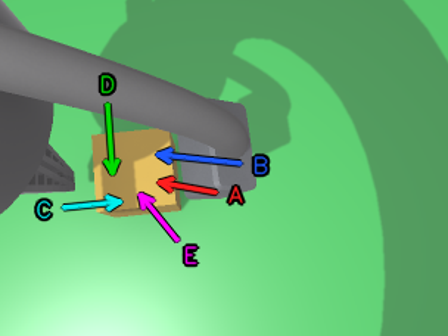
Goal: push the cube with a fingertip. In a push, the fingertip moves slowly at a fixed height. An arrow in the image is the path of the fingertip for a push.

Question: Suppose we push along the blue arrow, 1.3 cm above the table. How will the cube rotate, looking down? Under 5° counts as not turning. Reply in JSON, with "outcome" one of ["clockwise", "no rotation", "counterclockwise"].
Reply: {"outcome": "counterclockwise"}

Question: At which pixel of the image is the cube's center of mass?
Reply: (139, 175)

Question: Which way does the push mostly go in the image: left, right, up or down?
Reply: left
